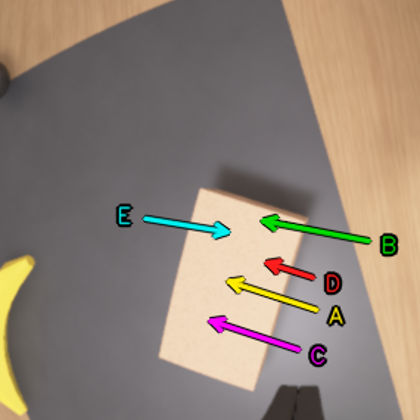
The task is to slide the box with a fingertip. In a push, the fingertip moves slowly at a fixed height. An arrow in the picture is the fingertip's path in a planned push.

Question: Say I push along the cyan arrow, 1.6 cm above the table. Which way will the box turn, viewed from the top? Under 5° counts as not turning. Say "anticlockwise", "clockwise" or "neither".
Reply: clockwise
